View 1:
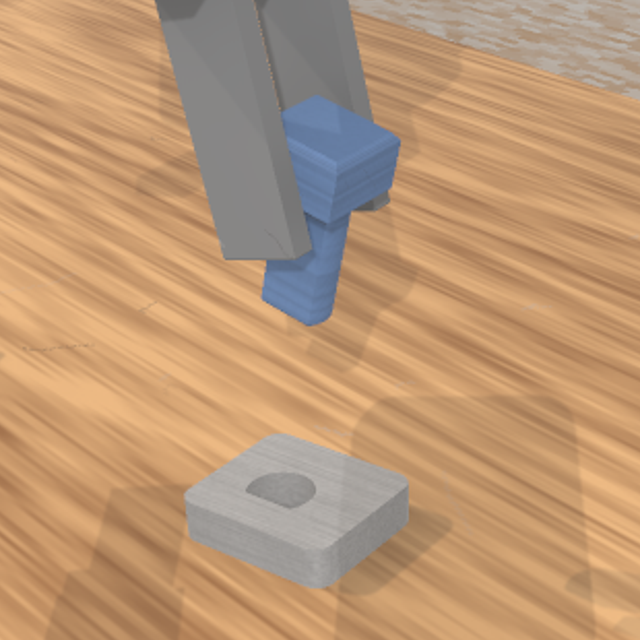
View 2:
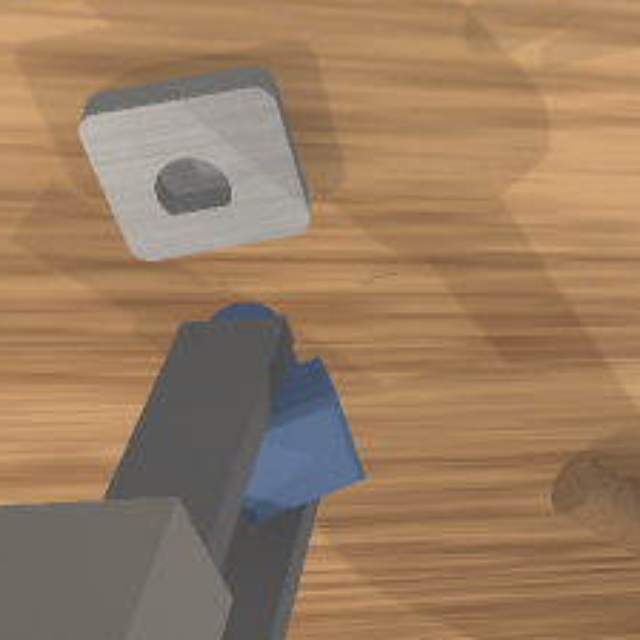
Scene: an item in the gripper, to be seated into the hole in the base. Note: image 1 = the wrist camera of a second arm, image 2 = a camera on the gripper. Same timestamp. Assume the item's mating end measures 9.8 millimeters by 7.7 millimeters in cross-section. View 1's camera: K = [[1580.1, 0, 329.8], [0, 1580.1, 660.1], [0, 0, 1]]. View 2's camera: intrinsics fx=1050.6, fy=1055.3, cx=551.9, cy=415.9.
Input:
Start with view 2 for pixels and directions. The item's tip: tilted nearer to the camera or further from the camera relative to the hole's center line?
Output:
Further
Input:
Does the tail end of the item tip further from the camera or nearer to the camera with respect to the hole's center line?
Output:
Nearer
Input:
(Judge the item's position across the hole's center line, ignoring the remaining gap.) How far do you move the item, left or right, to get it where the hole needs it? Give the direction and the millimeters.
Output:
8 mm left
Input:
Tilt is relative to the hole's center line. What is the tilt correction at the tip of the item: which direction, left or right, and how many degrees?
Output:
Right, 12.7°
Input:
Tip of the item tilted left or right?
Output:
Left
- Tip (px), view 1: [296, 307]
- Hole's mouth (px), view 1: [280, 490]
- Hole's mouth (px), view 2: [193, 191]
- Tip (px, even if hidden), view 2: [242, 333]
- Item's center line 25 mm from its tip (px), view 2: [291, 457]
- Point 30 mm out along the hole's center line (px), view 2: [180, 314]
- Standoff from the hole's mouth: 33 mm
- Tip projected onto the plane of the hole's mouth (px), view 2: [247, 197]
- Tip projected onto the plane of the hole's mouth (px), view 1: [308, 512]
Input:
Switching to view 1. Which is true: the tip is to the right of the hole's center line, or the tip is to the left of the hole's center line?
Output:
Right
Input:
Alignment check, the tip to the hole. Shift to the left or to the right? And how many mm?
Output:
Left, 4 mm
